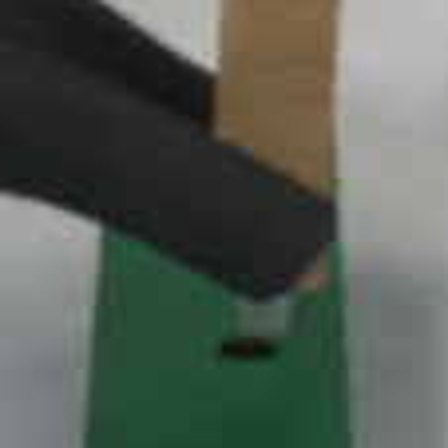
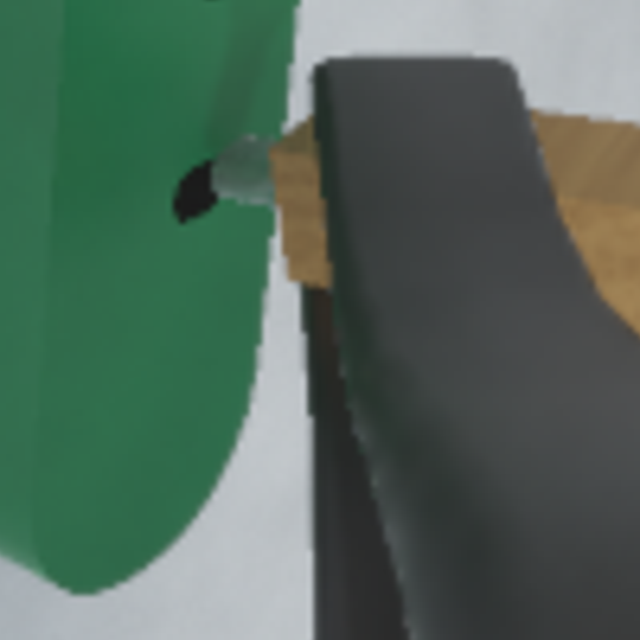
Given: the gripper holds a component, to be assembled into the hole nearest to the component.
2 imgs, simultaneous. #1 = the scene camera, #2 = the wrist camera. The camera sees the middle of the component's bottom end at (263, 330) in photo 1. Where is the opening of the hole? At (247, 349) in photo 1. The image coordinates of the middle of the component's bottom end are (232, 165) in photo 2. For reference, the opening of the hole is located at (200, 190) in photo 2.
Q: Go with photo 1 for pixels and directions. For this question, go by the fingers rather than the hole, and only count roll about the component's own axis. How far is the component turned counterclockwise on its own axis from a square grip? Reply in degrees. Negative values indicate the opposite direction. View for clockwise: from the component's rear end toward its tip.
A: -0.4

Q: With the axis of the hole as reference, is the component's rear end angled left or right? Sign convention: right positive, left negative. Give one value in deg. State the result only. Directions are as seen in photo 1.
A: 1.7

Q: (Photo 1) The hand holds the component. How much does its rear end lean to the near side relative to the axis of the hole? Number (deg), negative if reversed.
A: -7.7

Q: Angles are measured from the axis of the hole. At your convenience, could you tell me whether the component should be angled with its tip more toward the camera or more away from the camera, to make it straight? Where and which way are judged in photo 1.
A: Away

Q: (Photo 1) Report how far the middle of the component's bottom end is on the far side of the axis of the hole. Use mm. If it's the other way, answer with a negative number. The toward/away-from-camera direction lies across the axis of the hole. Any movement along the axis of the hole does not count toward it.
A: 1.8

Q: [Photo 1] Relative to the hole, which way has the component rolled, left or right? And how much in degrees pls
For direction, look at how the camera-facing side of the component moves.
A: Right, 11.3 degrees

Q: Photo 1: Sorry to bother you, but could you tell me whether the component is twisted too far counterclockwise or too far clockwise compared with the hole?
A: Counterclockwise

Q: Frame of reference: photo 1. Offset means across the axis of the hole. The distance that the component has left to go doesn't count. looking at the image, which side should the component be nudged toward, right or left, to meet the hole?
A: left
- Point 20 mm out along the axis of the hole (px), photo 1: (249, 177)
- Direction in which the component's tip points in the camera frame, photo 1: [-0.03, 0.91, 0.42]
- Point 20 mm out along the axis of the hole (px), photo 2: (459, 282)
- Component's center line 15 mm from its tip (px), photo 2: (429, 200)
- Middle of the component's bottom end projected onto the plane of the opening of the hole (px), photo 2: (217, 160)
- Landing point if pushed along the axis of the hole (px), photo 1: (263, 340)
